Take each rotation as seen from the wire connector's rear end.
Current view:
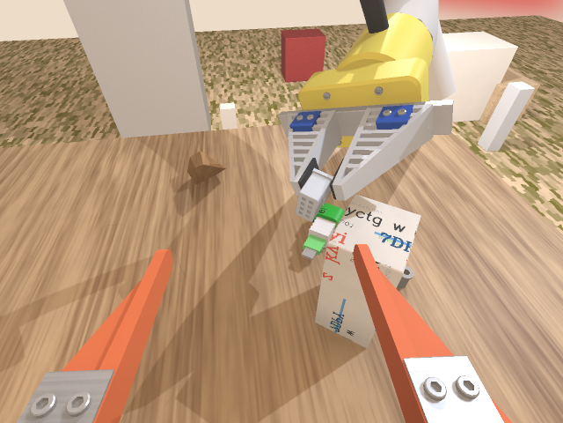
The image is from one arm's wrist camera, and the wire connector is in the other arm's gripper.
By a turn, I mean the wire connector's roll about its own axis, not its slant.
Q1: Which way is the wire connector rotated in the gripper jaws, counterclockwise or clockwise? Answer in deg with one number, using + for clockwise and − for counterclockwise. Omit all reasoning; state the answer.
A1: -26
